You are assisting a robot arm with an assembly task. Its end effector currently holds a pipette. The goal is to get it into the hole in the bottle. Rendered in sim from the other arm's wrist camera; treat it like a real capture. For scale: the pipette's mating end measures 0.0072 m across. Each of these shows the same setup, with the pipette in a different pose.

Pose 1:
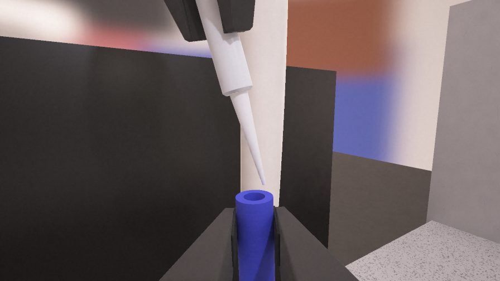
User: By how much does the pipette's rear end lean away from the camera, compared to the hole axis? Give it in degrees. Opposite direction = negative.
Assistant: 1
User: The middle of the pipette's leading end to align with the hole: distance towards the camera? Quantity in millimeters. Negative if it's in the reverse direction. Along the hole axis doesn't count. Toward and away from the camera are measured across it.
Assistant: 6

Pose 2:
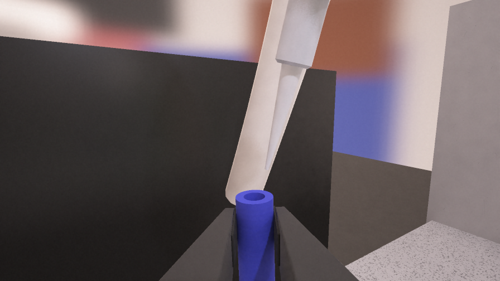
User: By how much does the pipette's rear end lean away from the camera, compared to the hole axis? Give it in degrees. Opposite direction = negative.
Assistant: -10
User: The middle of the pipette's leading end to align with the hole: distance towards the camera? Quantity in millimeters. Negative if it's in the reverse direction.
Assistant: 0

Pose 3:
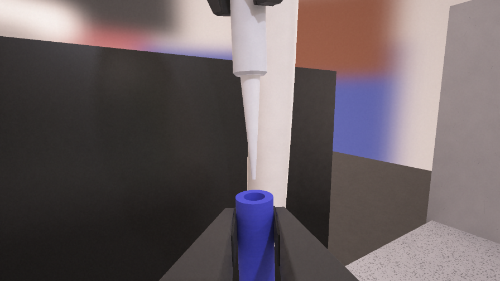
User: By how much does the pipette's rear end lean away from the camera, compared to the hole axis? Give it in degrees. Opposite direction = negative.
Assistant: 0
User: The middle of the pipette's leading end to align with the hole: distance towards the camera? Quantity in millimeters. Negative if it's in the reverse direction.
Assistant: 0

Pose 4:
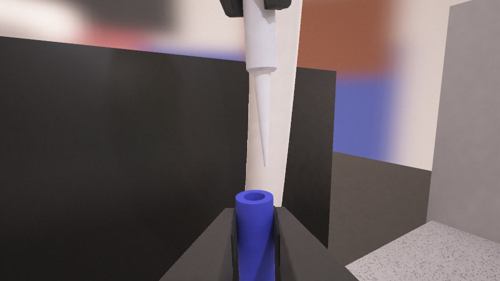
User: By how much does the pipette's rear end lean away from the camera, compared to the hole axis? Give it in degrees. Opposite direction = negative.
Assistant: 1
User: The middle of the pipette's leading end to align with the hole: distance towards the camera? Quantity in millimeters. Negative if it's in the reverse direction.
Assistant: 9

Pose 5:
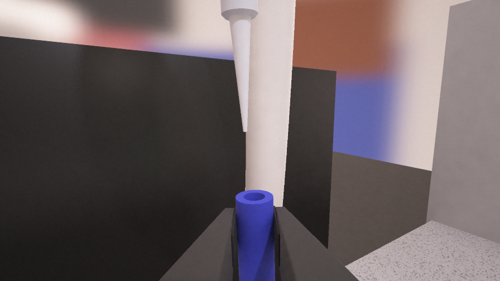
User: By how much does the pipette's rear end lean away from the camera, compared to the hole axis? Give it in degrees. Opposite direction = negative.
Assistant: -3
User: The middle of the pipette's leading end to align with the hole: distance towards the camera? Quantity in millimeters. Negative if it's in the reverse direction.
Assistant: -1

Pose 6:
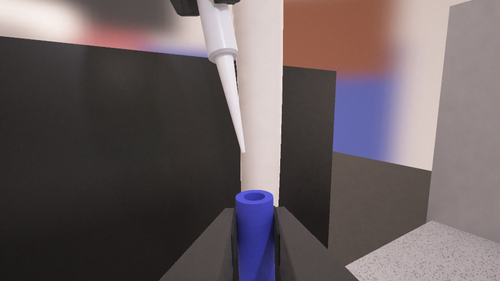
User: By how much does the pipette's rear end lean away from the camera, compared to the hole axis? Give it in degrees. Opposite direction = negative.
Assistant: 15
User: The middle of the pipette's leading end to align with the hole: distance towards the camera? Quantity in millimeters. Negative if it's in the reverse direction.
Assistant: 1

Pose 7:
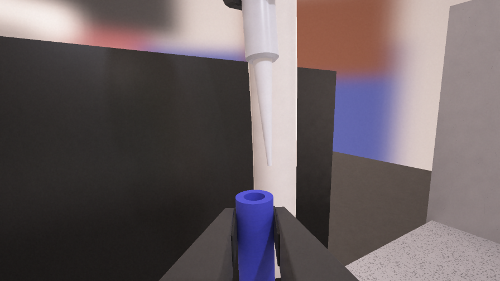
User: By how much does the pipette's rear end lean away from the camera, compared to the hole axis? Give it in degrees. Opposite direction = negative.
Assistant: 7
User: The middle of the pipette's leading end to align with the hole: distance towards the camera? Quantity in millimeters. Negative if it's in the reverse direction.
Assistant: -2

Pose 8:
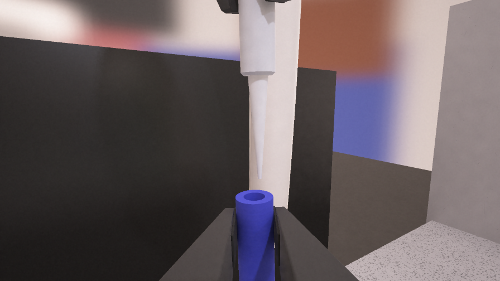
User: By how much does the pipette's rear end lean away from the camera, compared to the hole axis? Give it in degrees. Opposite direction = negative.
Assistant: -3
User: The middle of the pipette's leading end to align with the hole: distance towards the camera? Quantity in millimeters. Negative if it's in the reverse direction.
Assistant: 1
